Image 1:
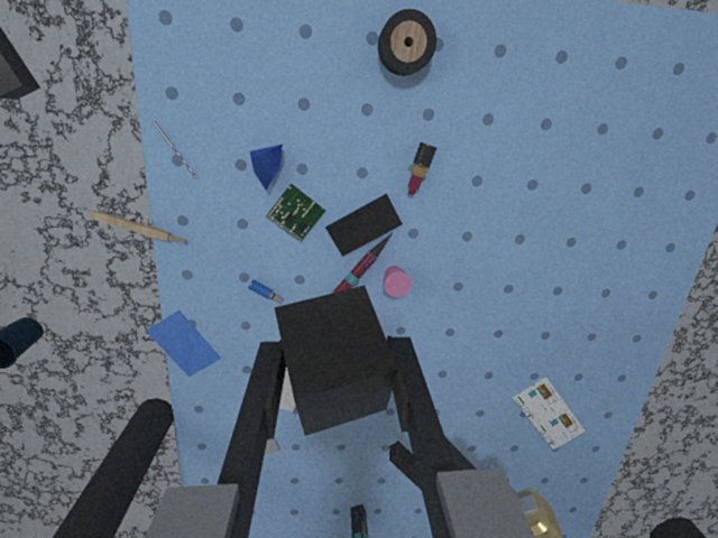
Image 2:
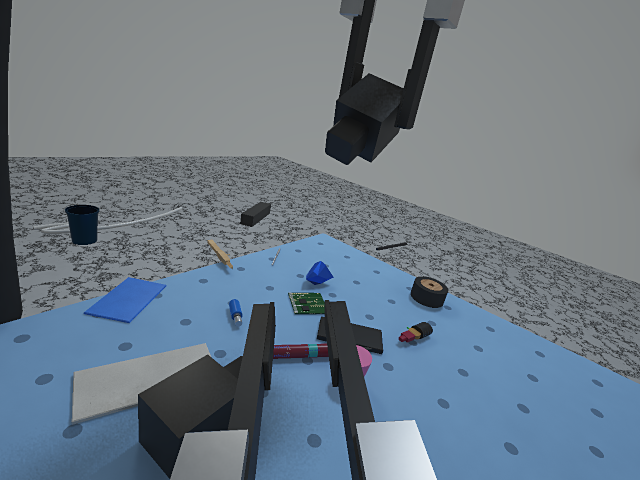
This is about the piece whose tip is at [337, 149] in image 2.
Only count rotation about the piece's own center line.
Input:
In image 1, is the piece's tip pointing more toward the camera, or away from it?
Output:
Away

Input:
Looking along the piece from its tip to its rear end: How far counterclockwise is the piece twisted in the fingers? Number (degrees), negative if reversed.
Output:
-15

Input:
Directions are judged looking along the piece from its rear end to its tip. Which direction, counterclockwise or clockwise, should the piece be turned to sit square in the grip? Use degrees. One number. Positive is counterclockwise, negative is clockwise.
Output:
-15

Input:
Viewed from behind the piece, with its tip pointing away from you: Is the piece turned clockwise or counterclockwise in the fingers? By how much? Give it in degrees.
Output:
15 degrees counterclockwise
